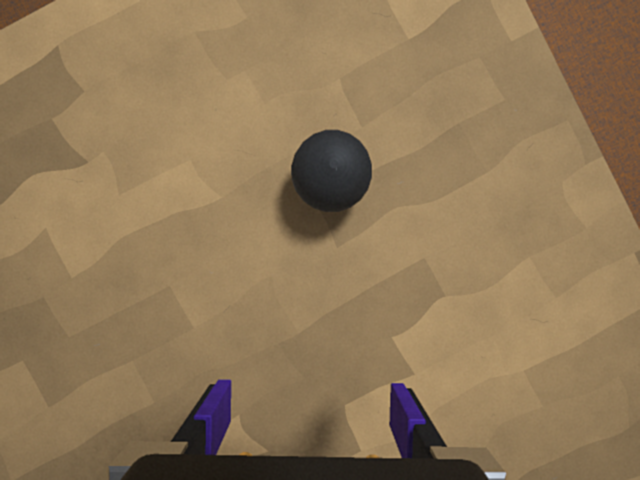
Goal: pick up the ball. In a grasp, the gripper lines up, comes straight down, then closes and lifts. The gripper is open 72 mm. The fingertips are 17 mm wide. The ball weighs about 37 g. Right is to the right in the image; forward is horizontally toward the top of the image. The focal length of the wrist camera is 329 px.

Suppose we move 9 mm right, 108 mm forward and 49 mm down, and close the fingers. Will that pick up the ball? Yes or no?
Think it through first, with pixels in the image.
Open fingertips: (265, 178) and (386, 182)
Their height above the table: 29 mm
Way in: clear.
The fingers overlap it by 20 mm from their tips.
Width at the pads: 47 mm
Once gripped, the pads press on it about 10° from head-on.
Weight: about 37 g
Center of mass: (331, 172), 6 mm horizontally from the middle of where it's gripped
The pads can hold that.
Answer: Yes
